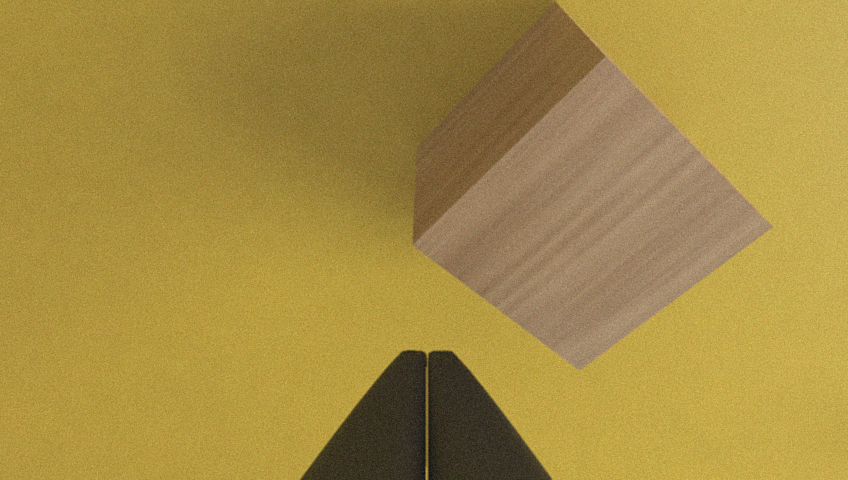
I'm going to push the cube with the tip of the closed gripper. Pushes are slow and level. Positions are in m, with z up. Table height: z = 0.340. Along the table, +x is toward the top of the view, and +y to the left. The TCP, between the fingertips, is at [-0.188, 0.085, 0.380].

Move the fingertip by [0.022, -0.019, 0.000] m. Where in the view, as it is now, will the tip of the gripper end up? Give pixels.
[527, 273]

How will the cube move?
It slides along with almost no turn.
